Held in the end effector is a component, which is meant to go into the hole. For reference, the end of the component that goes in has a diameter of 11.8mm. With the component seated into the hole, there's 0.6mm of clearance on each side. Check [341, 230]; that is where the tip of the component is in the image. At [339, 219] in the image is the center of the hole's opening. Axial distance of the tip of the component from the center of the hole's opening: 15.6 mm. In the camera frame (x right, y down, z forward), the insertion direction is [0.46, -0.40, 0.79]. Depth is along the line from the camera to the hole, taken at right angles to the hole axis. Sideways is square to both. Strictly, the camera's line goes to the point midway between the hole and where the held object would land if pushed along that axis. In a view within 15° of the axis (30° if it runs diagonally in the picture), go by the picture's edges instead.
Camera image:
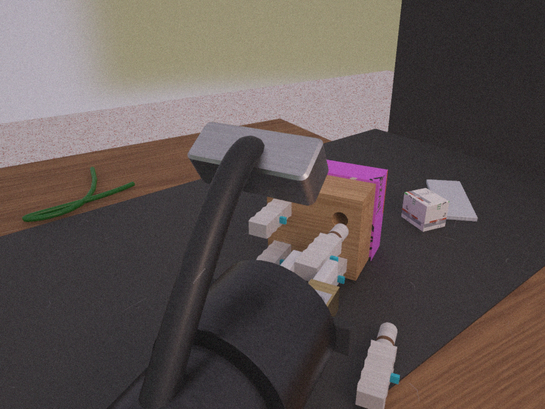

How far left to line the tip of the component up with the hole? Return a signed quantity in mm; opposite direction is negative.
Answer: 6

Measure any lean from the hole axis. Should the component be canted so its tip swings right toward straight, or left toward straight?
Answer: Left

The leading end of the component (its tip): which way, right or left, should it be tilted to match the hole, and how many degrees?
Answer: Left, 2°

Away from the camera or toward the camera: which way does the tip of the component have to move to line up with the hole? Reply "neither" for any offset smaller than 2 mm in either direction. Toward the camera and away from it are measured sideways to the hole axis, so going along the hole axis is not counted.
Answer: away

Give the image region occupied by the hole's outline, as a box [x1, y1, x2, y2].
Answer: [332, 212, 347, 227]

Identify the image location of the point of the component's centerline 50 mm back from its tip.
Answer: [313, 262]

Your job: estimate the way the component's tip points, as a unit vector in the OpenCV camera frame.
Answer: [0.49, -0.38, 0.79]

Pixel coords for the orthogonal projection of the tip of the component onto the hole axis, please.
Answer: [332, 228]

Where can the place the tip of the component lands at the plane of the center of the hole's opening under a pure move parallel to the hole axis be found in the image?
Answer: [348, 221]

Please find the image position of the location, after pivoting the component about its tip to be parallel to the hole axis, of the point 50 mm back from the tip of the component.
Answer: [315, 264]
